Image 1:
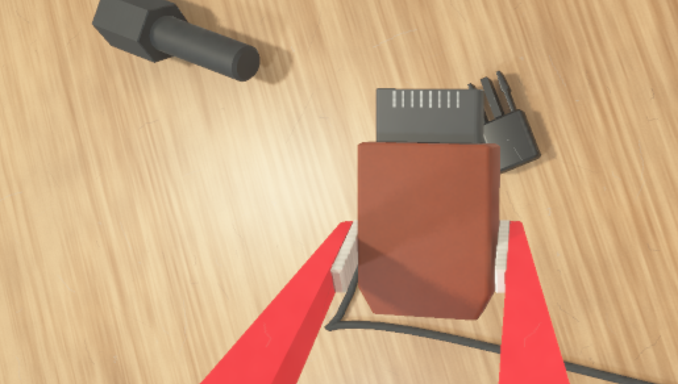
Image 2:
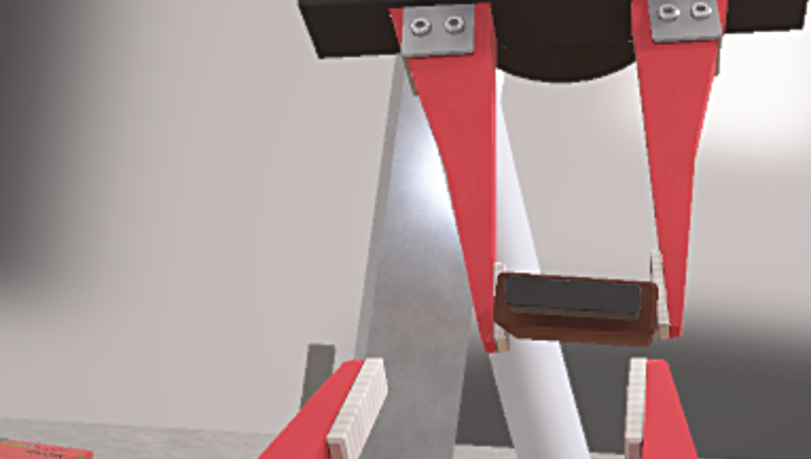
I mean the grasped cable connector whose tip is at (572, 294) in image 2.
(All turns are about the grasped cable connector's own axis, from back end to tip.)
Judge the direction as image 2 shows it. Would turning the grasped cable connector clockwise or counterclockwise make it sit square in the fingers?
Counterclockwise

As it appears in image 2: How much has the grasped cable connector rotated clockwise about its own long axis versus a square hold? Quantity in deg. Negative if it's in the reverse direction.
9
